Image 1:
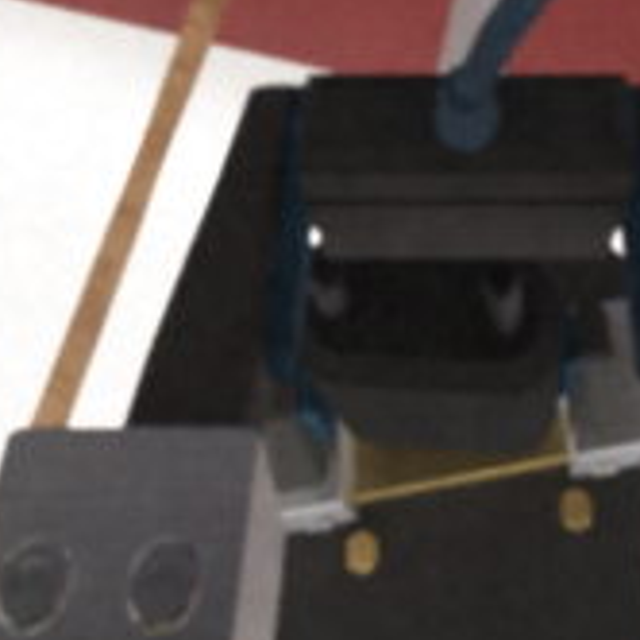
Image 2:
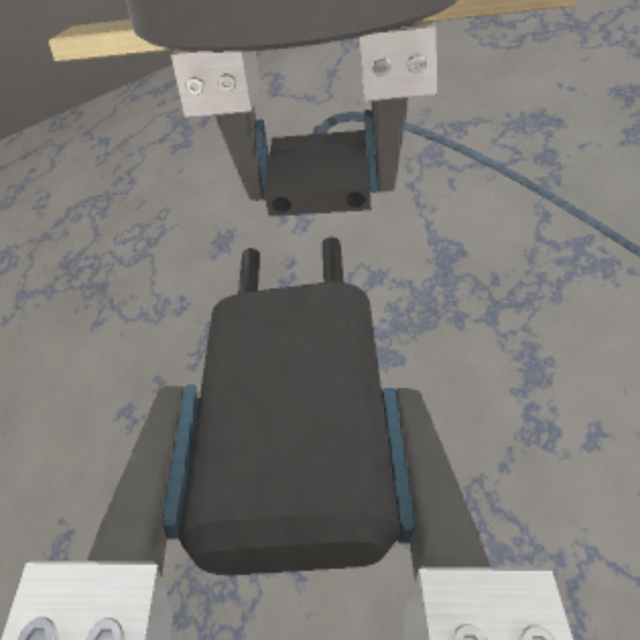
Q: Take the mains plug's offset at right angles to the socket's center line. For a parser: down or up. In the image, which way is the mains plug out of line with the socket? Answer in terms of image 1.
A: down
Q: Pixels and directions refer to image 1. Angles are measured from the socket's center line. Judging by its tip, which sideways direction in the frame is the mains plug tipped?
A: Left
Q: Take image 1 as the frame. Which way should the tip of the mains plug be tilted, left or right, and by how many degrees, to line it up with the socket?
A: Right, 2.9 degrees
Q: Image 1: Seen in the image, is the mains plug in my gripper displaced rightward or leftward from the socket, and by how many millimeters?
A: Leftward, 5.9 mm
